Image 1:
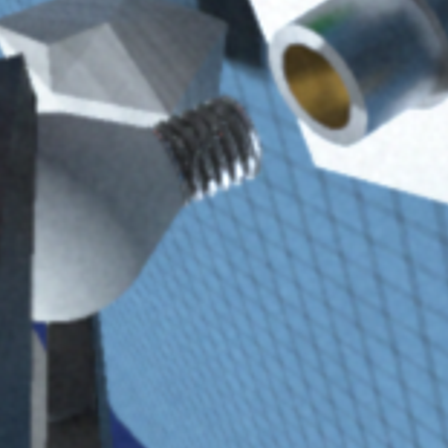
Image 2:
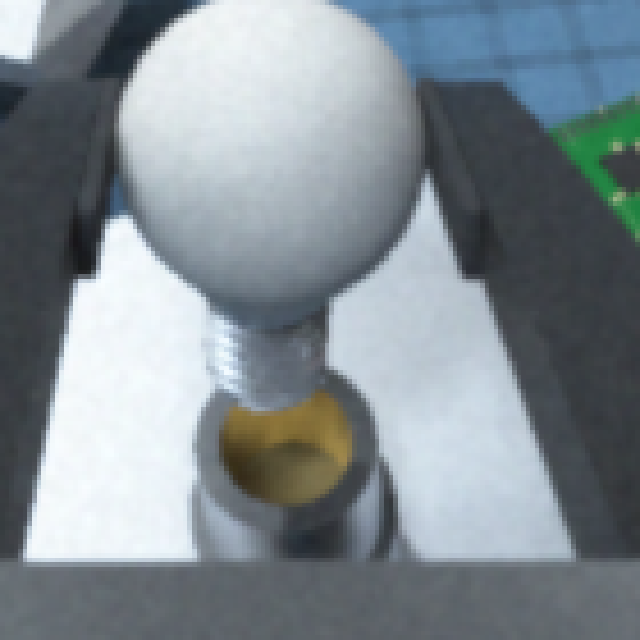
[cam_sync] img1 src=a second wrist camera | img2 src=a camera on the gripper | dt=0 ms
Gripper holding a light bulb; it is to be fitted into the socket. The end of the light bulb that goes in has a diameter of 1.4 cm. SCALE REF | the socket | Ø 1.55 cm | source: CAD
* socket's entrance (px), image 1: (315, 86)
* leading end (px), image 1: (241, 134)
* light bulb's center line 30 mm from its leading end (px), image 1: (64, 210)
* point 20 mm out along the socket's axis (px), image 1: (212, 152)
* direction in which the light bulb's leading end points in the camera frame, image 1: [0.91, -0.39, 0.13]
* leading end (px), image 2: (265, 362)
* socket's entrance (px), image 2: (285, 441)
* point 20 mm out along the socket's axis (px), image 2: (273, 342)
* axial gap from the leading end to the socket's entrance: 14 mm
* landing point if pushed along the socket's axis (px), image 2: (274, 428)
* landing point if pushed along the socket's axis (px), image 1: (309, 90)
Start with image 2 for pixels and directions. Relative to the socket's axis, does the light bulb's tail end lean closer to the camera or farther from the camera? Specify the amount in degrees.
farther, 7 degrees
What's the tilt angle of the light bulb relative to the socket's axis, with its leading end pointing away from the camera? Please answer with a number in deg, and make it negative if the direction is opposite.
-7
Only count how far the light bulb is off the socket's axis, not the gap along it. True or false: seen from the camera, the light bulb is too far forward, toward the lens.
False
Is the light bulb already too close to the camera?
No
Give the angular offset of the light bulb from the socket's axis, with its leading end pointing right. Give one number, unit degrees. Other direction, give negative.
-6
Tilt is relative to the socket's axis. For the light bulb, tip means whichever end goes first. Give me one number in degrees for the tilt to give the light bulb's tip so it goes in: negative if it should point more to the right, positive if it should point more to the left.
-6°
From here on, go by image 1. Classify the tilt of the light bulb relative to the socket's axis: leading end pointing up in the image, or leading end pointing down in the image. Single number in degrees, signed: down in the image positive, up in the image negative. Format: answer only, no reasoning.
9
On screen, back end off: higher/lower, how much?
Higher, 9°
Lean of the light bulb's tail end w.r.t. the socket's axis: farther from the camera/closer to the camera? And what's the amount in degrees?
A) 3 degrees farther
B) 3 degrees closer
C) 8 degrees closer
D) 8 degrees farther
A
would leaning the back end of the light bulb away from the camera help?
no
